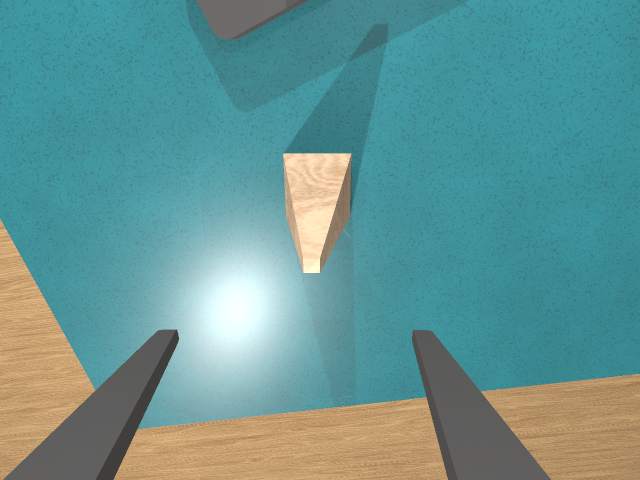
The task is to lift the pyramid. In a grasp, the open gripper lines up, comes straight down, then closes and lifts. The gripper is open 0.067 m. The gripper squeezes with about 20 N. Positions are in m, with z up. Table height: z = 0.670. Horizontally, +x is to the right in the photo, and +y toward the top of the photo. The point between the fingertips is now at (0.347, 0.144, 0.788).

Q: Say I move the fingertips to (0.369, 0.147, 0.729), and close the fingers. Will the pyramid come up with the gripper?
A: Yes
